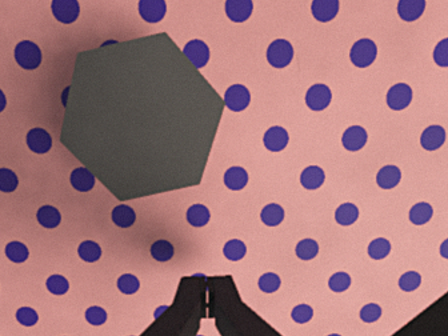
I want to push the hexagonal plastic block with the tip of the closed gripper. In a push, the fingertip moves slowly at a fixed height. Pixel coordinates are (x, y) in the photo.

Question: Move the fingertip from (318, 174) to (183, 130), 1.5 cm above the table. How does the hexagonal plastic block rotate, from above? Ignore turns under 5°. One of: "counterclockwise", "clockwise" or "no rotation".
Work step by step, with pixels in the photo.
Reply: In the photo, it goes mostly left.
The center of mass is at (148, 121).
The push's line passes through the center of mass.
Pushing left, through the center of mass, slides it with almost no turn.
Answer: no rotation
